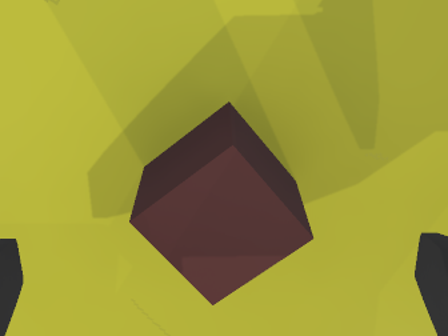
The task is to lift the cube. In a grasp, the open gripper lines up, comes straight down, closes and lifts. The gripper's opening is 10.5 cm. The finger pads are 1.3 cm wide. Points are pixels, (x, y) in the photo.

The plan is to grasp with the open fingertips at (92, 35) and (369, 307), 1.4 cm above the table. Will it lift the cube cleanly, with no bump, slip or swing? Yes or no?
Yes
